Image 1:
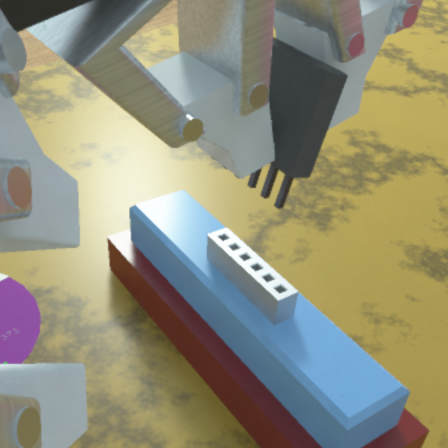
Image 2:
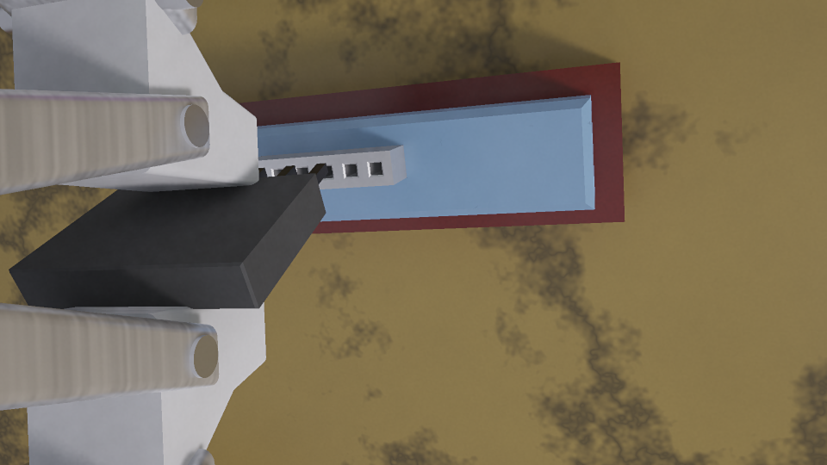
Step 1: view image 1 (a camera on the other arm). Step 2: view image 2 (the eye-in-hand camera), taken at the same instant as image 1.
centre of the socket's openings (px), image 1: x=250, y=261
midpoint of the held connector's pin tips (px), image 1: x=244, y=181
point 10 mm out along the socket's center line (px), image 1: x=254, y=231
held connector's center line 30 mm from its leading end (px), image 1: x=286, y=53
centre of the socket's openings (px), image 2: x=314, y=173
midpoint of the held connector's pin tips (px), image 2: x=247, y=173
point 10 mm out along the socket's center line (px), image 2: x=290, y=182
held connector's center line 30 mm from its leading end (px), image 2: x=133, y=283
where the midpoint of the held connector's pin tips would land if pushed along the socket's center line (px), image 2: x=314, y=152
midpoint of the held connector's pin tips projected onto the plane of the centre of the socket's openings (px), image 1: x=237, y=264
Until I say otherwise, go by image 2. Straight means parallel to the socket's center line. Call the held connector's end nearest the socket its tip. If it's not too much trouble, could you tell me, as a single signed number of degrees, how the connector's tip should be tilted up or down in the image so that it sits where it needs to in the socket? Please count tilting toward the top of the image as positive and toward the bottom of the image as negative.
-16°
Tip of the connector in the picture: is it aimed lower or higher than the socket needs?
higher
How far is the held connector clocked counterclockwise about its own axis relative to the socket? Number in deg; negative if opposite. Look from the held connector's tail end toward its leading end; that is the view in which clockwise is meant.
0
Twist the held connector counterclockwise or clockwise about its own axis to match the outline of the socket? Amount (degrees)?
0°
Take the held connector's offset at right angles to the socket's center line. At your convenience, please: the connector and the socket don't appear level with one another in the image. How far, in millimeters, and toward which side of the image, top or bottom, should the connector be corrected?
Toward the bottom, 3.7 mm
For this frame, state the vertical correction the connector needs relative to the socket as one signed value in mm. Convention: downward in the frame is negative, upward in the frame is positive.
-3.7 mm
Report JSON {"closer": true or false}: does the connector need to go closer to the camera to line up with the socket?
{"closer": false}
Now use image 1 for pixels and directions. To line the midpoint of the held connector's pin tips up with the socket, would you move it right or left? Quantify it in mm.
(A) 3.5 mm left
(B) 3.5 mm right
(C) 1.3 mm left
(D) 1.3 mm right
B
